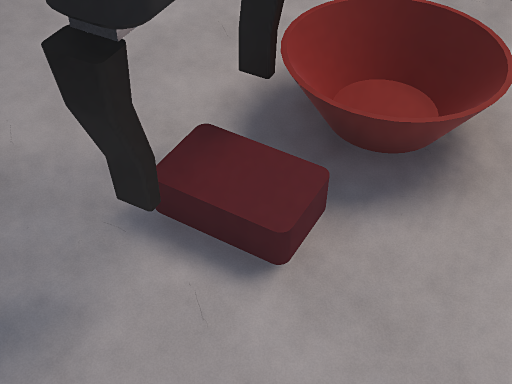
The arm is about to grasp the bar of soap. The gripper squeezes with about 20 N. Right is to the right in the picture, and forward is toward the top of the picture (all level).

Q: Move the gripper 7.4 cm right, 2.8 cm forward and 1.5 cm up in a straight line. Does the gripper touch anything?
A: No.
